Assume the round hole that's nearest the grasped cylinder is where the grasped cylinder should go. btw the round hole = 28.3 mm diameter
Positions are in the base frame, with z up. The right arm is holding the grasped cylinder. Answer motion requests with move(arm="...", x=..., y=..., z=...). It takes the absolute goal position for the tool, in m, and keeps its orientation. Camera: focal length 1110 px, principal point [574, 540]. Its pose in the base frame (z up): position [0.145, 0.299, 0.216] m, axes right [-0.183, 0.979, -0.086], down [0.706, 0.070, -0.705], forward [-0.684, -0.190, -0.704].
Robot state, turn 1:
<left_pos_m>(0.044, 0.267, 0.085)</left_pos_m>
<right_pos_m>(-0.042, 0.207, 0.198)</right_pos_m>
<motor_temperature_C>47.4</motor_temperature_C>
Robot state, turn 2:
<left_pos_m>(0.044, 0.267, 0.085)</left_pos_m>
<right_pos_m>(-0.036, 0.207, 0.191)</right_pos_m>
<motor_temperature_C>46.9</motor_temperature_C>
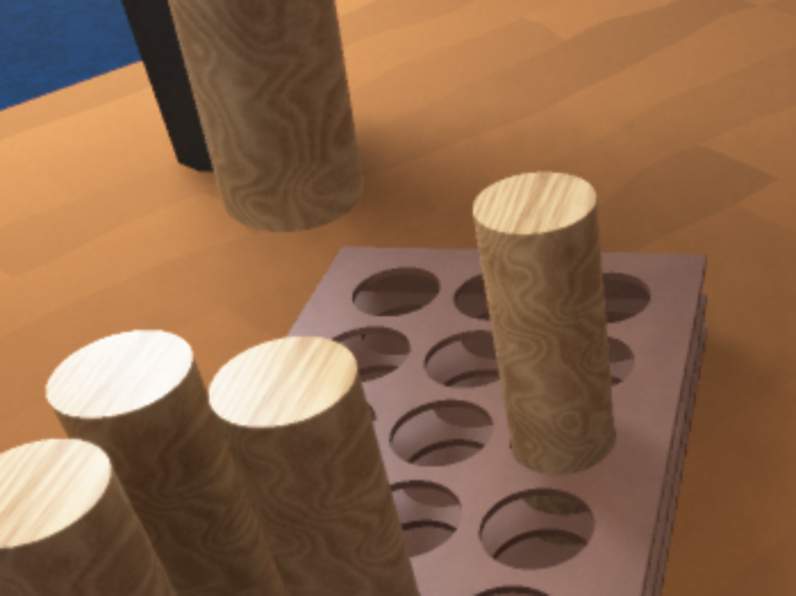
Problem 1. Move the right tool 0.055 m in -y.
move(arm="right", x=-0.036, y=0.152, z=0.191)
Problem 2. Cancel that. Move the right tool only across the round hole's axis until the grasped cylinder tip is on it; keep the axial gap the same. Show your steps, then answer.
Now at (-0.036, 0.207, 0.191)
Move by (0.003, 0.007, 0.000)
x: -0.036 + 0.003 = -0.033
y: 0.207 + 0.007 = 0.214
z: 0.191 + 0.000 = 0.191
=> move(arm="right", x=-0.033, y=0.214, z=0.191)
